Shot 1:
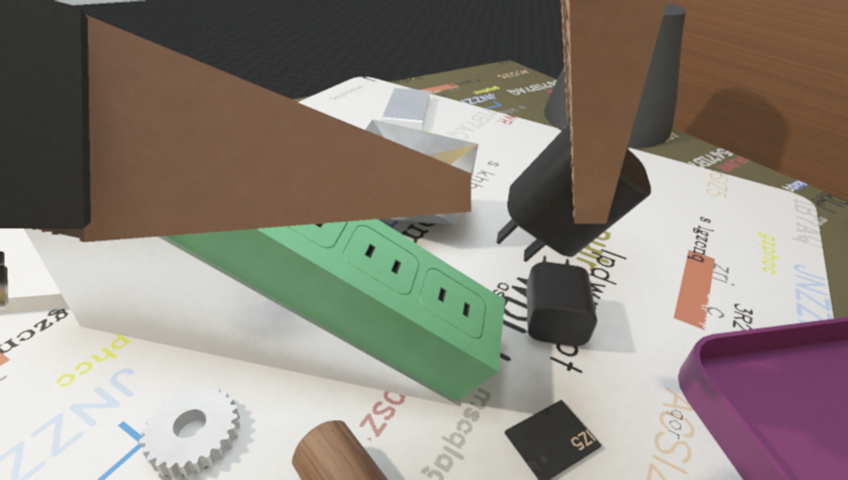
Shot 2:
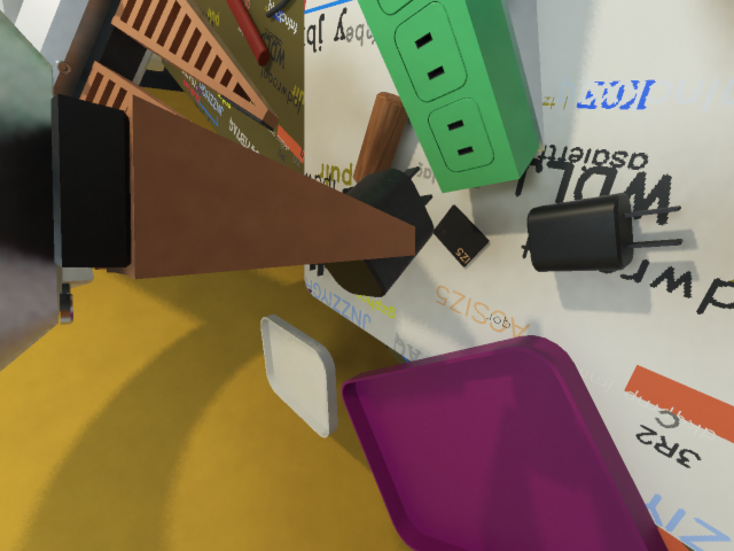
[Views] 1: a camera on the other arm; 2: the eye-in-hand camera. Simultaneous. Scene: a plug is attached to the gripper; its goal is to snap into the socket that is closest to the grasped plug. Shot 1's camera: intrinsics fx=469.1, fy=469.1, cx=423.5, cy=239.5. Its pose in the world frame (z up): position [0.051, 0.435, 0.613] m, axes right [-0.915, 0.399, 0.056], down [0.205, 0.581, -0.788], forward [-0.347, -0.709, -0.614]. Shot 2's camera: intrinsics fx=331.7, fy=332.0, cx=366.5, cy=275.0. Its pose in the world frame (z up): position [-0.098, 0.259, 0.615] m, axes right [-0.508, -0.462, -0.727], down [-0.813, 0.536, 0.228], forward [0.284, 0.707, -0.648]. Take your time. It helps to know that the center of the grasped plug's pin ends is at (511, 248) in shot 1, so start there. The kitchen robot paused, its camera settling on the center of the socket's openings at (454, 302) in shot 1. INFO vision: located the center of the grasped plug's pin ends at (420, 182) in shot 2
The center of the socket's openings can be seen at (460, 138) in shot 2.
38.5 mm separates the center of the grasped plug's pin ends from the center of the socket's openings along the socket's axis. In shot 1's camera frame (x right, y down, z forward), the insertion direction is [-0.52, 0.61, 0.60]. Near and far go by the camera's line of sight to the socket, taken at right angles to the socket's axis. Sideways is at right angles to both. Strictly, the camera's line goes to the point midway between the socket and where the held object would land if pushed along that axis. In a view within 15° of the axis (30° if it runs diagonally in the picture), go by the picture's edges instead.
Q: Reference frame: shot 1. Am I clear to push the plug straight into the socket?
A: Yes. It's lined up and straight, so slide it straight in.
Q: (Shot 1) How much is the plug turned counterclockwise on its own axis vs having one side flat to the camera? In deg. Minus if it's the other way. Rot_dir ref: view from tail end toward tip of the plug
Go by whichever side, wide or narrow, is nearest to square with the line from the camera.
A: 23.7
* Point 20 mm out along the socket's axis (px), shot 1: (482, 275)
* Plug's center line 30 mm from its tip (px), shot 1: (567, 196)
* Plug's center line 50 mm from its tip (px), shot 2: (345, 262)
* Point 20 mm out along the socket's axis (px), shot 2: (440, 160)
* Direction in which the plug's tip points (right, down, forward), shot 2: [0.58, -0.67, 0.47]
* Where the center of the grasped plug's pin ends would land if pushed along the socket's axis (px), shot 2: (460, 138)
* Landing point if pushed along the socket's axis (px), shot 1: (454, 301)
